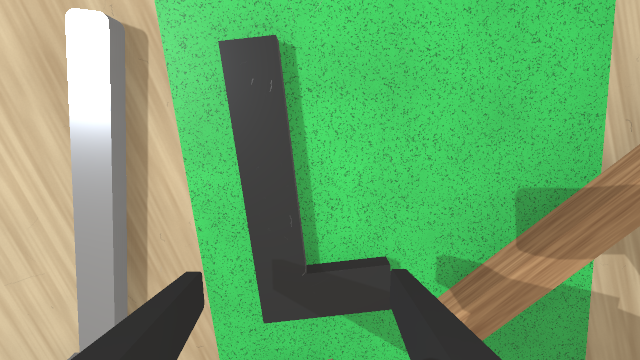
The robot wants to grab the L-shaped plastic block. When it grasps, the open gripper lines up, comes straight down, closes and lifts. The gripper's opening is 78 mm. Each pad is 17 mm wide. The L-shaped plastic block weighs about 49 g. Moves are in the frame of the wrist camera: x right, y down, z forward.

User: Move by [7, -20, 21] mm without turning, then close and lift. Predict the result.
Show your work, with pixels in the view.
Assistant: Open fingertips: [234, 232] and [394, 230]
Their height above the table: 21 mm
Way in: clear.
Between the pads: nothing. They close 11 mm short of it.
Answer: The fingers miss it, and close on air.
